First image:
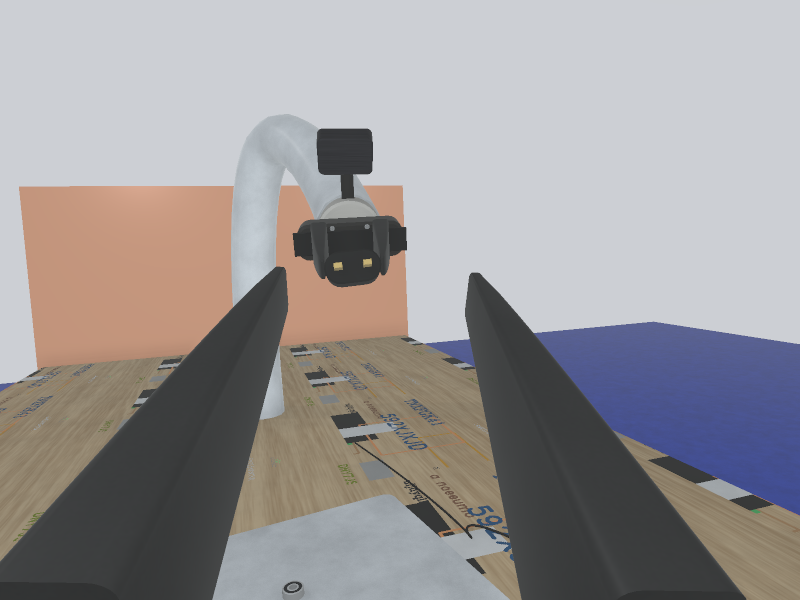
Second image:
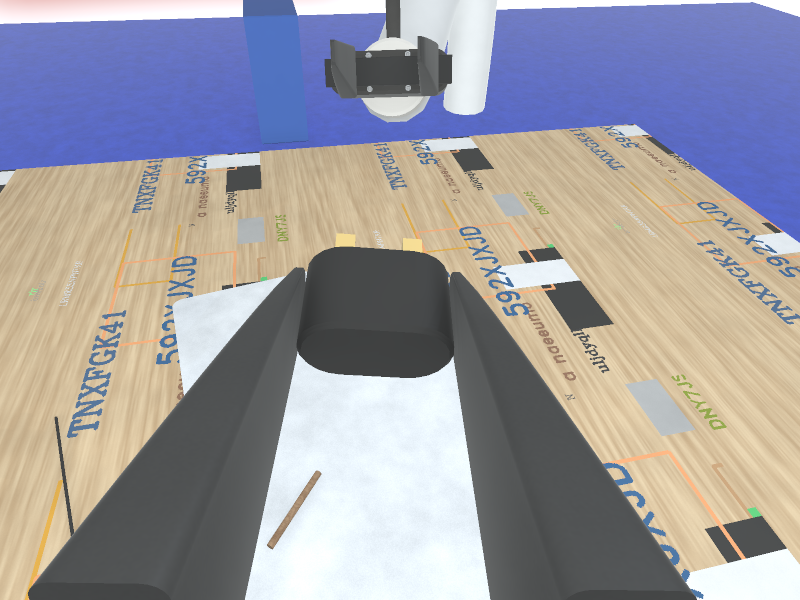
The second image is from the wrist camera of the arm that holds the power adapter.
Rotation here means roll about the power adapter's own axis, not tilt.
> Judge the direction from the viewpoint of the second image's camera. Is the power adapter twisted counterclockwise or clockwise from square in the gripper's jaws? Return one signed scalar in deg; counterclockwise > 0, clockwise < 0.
-3
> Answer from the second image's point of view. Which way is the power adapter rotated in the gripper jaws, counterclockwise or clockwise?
clockwise
